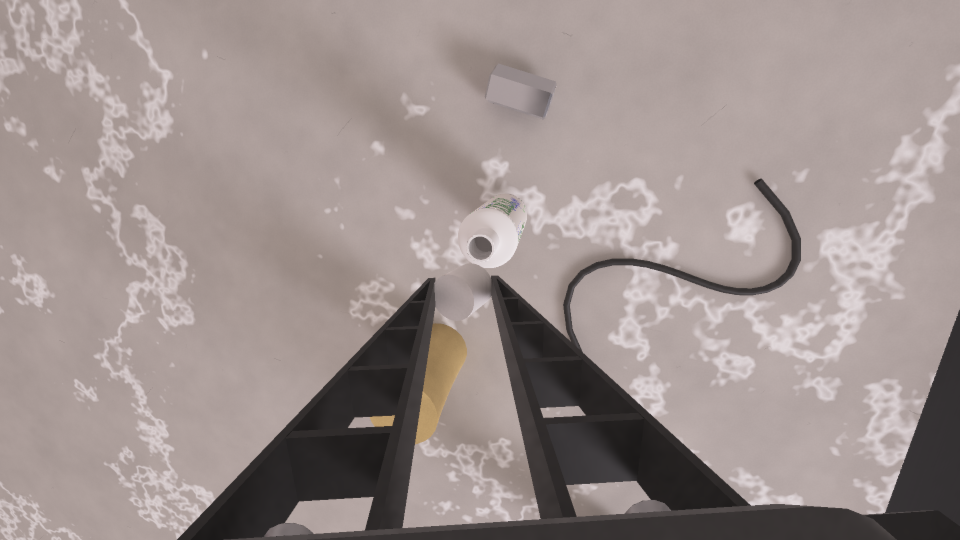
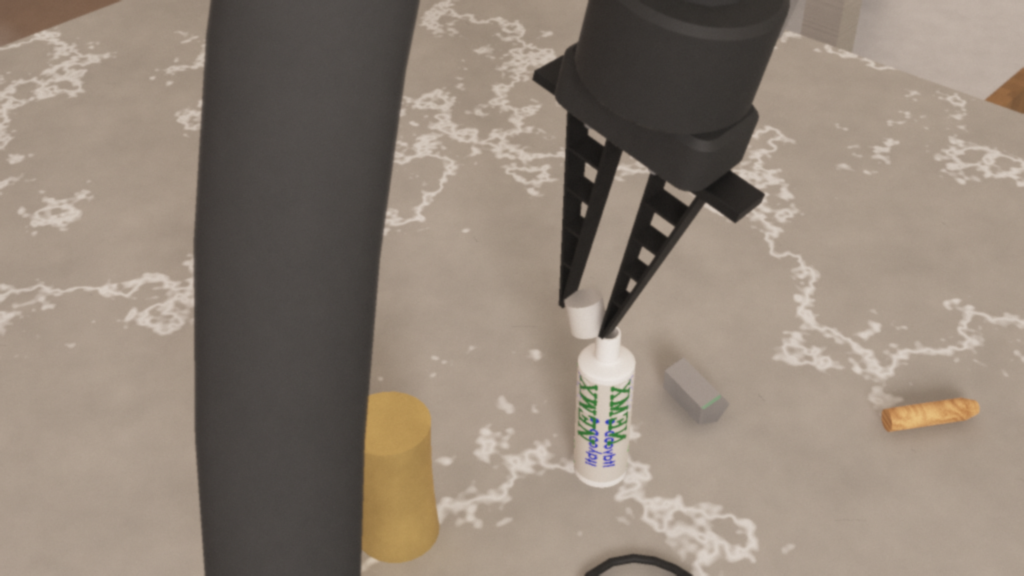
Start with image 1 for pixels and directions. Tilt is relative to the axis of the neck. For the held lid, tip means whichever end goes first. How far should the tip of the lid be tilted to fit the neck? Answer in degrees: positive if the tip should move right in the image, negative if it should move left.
-16°
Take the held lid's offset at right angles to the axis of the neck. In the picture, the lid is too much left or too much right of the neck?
Too much left
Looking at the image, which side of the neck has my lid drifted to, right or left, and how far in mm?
Left, 1.3 mm
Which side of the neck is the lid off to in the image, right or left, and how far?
Left, 1.3 mm
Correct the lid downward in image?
No
